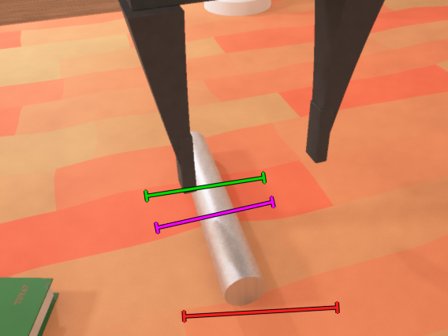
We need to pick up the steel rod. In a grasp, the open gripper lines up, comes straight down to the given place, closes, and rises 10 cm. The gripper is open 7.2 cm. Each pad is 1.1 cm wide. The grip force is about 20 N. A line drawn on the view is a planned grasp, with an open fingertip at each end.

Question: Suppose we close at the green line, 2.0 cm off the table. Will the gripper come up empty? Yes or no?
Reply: Yes
